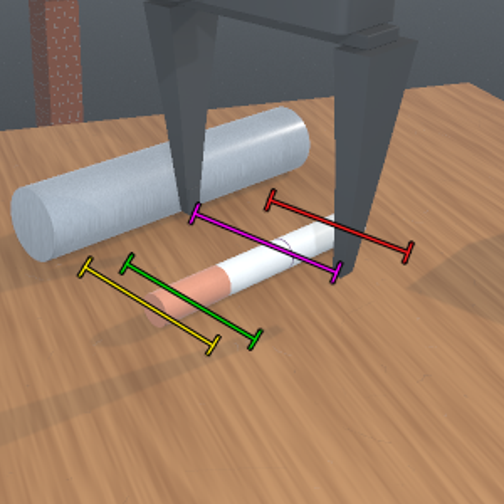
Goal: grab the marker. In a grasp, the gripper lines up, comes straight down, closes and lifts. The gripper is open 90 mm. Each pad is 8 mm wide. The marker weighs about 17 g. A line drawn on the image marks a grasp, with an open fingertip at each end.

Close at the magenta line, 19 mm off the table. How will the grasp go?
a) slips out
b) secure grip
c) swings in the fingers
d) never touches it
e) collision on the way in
d
